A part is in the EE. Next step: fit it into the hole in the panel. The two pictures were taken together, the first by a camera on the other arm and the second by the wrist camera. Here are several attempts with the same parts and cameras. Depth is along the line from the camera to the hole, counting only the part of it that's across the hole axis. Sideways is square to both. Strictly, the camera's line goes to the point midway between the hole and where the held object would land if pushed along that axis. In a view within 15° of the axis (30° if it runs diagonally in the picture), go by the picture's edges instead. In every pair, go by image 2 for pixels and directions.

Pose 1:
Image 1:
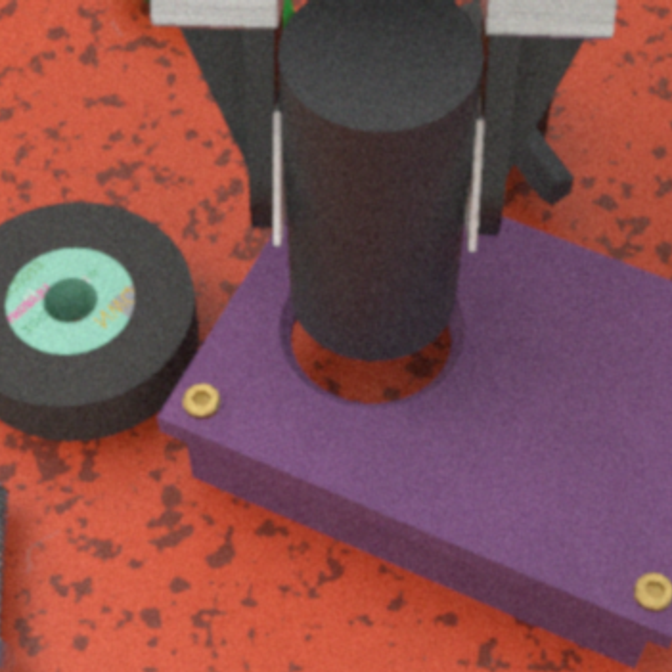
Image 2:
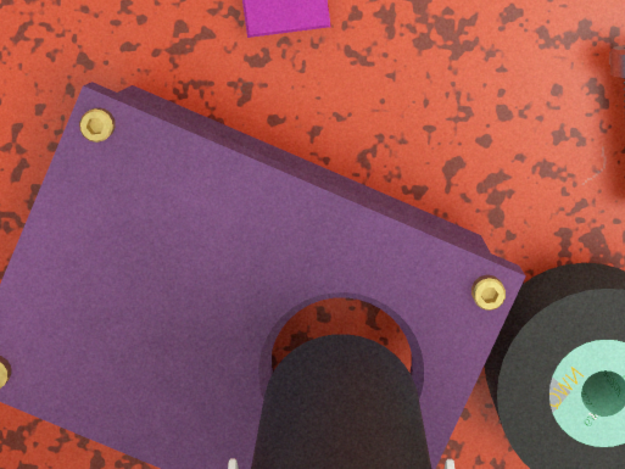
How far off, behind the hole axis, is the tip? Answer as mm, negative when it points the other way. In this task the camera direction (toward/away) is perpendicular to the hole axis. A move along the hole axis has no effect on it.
0
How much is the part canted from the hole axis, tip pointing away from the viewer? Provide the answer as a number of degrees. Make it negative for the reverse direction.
0
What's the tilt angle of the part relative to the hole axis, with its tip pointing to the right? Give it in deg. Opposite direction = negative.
0

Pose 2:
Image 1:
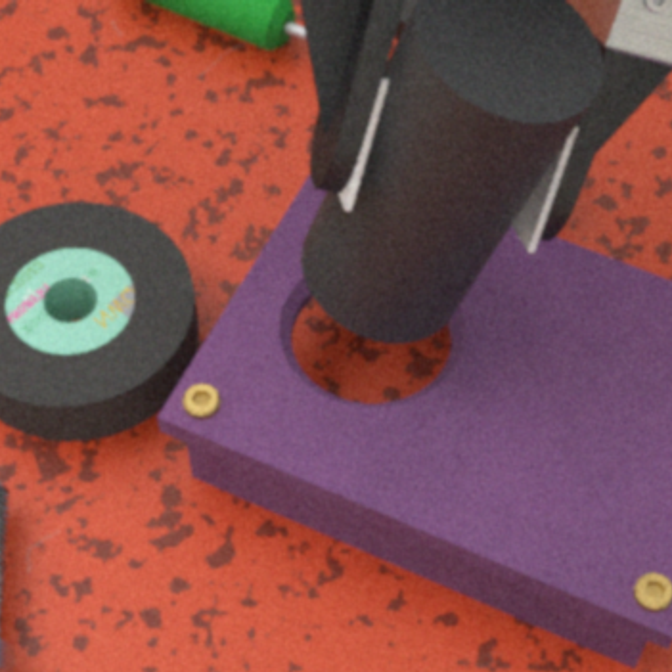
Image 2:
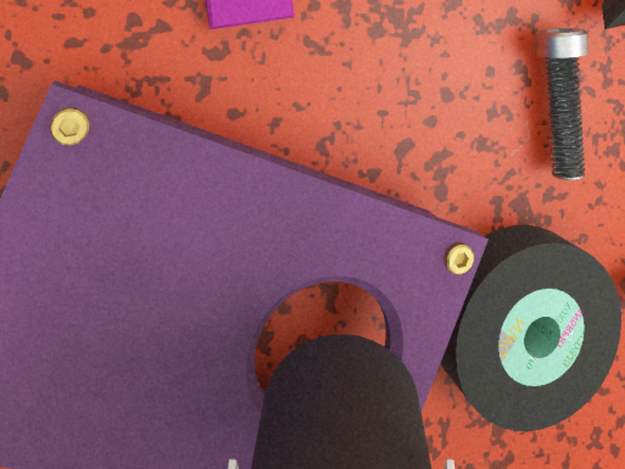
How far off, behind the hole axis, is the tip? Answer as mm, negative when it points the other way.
+2
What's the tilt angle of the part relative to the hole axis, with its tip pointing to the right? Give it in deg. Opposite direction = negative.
+16

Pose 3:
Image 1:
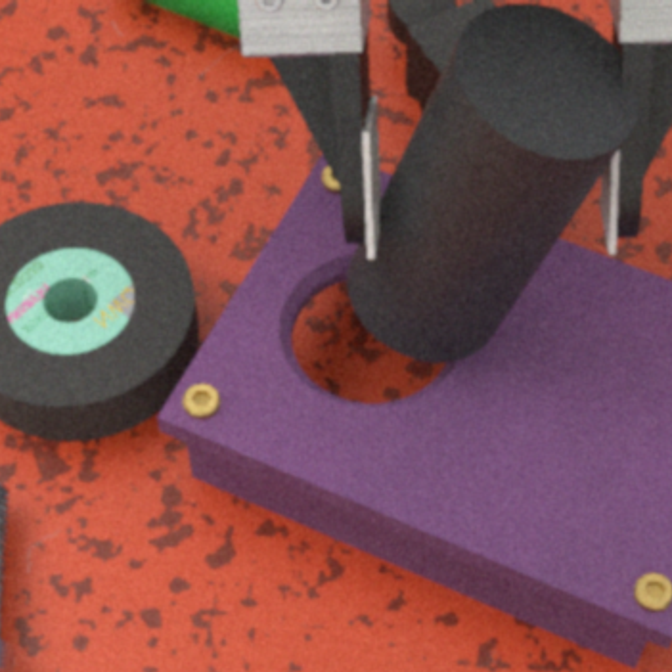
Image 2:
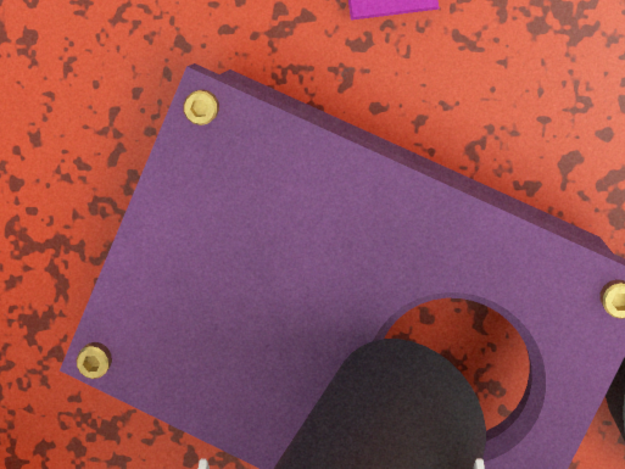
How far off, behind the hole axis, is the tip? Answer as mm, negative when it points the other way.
+4
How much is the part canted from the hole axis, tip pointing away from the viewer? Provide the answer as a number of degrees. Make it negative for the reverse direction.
+2
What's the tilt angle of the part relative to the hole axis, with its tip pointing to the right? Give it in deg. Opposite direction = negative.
+16
